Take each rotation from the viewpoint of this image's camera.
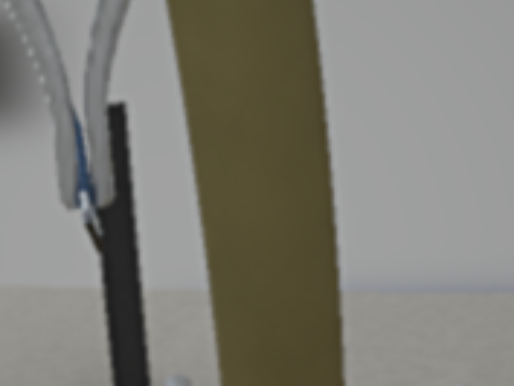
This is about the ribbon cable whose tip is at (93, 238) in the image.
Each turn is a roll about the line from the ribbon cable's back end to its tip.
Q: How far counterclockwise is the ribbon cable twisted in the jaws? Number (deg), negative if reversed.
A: 17
